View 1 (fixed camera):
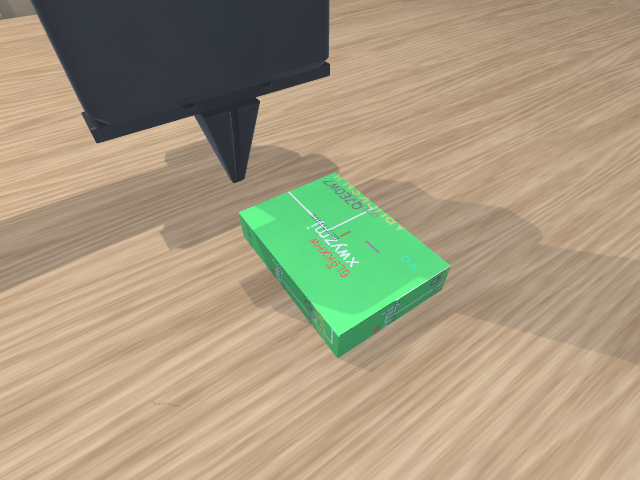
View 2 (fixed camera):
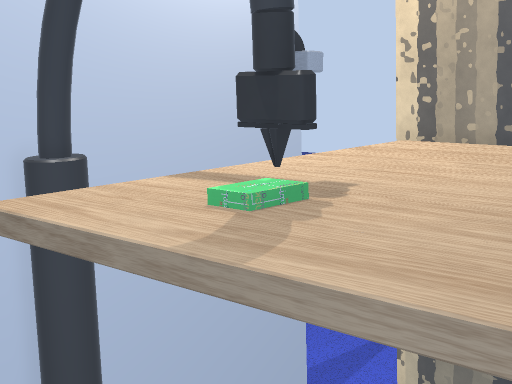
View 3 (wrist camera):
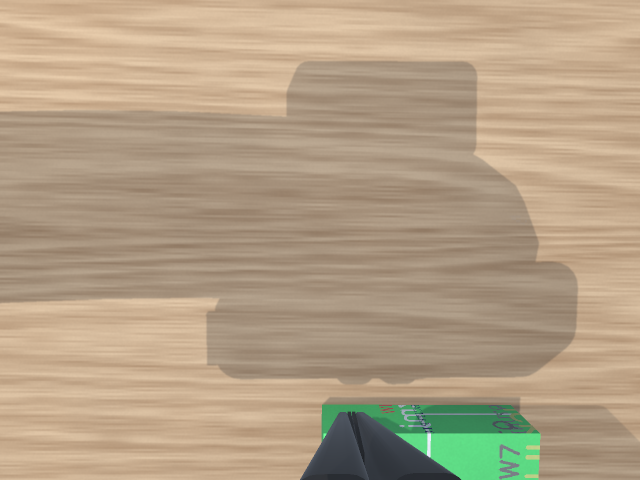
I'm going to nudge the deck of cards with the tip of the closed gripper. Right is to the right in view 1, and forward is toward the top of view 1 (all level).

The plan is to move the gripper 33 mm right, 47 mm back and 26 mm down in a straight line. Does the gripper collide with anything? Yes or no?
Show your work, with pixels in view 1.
Path of the gripper's tip: (237, 179) to (299, 282)
Height above the table: 29 mm to 3 mm
After 30 mm, a finger hits the deck of cards at (268, 228).
Answer: Yes
